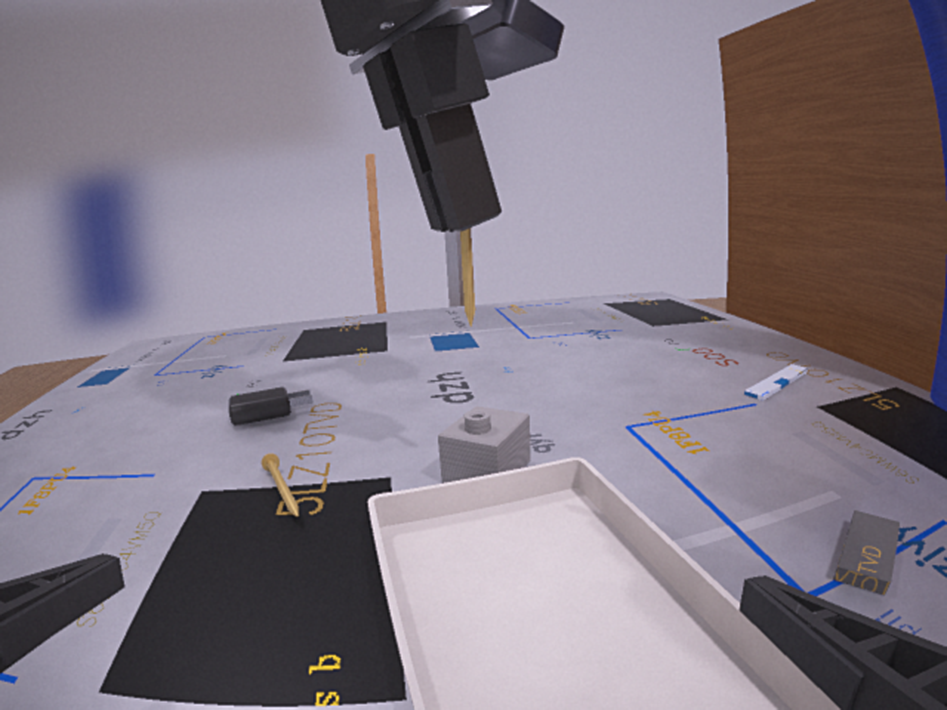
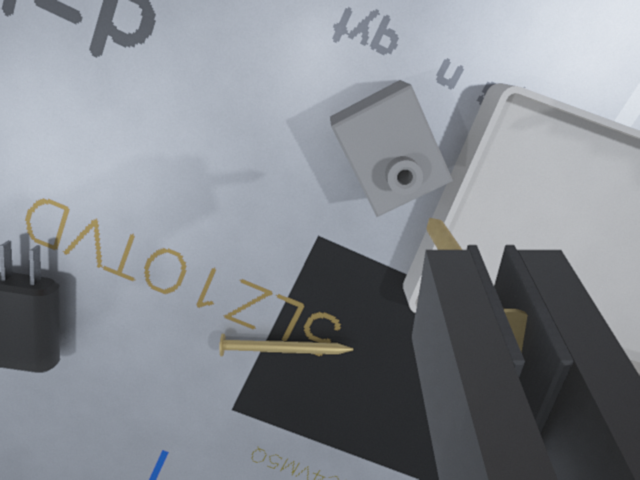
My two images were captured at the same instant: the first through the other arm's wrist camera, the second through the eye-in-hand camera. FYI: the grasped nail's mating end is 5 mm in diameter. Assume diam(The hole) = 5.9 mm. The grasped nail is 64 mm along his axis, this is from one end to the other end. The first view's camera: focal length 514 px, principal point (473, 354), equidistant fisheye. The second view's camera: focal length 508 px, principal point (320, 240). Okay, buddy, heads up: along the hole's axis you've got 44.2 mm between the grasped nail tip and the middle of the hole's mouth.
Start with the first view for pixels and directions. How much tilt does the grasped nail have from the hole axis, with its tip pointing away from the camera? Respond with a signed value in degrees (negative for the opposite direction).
0.0
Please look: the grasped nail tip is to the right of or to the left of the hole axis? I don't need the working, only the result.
Left
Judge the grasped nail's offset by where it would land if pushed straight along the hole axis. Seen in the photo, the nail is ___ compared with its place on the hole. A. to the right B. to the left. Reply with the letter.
B
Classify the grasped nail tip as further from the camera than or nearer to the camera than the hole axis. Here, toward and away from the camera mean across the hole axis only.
Nearer
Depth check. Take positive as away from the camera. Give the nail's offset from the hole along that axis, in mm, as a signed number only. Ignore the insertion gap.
-0.6
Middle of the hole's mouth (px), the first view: (477, 414)
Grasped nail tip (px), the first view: (470, 326)
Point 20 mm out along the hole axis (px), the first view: (475, 375)
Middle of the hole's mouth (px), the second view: (405, 177)
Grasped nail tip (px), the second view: (430, 218)
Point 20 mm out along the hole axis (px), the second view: (415, 192)
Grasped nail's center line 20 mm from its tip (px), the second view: (446, 244)
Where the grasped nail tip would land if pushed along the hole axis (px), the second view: (405, 180)
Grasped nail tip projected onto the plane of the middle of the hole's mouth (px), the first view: (475, 415)
